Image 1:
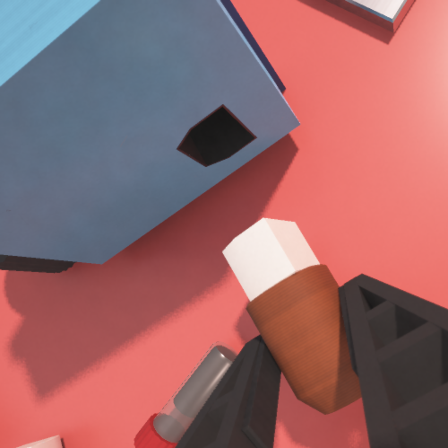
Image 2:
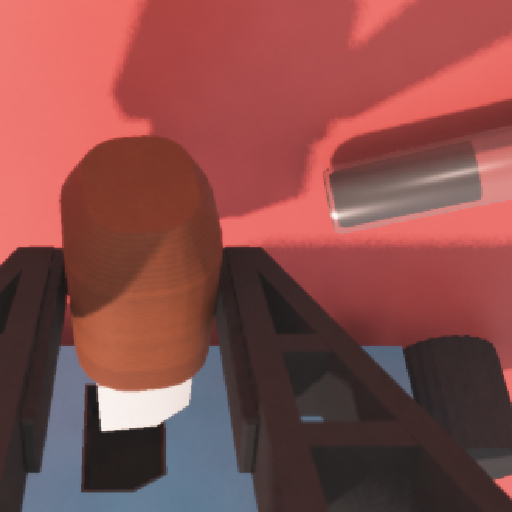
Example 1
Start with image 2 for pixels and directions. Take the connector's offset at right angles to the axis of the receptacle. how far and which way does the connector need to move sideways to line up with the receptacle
2.9 mm left
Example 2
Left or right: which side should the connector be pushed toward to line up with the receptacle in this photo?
left
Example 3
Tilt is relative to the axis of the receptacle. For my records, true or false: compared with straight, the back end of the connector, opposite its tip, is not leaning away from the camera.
False
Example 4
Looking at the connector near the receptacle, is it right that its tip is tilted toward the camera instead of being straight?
Yes
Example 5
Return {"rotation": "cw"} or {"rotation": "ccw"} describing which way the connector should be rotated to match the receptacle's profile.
{"rotation": "cw"}
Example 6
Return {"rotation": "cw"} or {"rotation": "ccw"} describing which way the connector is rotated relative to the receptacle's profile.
{"rotation": "ccw"}
